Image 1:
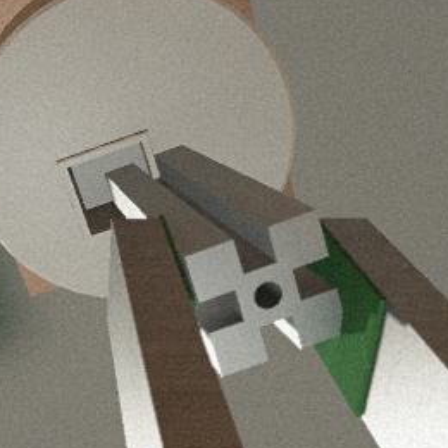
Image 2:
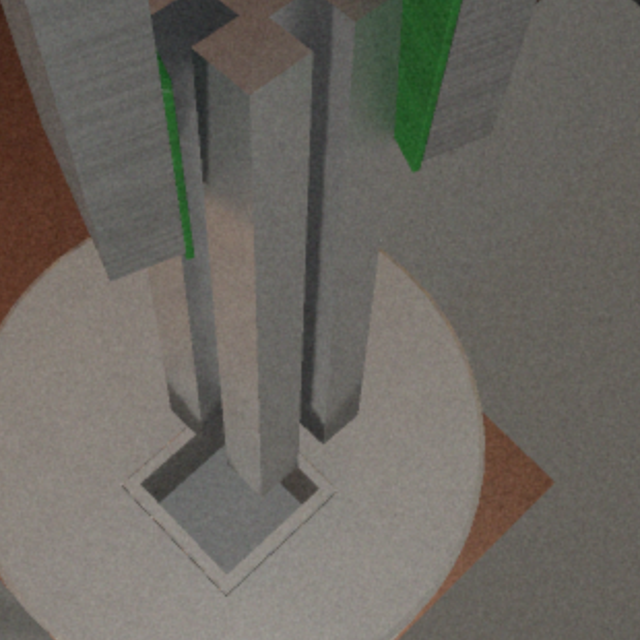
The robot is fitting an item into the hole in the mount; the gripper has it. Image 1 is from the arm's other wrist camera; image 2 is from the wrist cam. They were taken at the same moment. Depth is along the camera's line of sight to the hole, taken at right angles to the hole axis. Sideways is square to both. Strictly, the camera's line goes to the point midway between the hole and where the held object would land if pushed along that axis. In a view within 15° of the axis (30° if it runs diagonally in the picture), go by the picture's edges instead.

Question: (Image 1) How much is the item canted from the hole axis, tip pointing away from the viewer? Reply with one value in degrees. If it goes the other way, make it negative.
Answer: 8.4
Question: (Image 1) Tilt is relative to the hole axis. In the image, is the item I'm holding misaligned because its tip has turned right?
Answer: No
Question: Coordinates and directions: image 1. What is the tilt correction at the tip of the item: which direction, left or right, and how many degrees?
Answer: Right, 6.3°
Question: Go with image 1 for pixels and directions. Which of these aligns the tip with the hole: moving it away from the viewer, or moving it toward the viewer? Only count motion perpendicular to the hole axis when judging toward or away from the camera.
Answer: Away
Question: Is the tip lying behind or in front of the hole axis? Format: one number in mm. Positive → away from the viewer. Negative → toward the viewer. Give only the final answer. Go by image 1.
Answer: -1.2
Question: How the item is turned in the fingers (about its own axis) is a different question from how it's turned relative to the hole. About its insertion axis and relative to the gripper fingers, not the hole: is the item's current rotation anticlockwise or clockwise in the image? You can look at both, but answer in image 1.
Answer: anticlockwise
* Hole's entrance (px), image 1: (115, 190)
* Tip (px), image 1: (155, 197)
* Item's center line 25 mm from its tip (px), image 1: (178, 217)
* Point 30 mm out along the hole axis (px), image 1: (128, 233)
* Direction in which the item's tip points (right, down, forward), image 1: [-0.06, -0.29, 0.96]
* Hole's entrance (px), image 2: (230, 486)
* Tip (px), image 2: (264, 412)
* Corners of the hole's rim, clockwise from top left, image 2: (139, 483), (233, 401), (319, 488), (226, 575)
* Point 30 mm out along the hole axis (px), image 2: (227, 432)
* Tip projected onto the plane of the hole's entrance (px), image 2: (263, 444)
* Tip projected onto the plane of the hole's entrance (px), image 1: (145, 174)
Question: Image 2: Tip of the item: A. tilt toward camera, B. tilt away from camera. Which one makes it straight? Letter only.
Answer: B
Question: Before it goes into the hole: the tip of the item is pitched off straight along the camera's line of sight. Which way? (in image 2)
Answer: Toward the lens
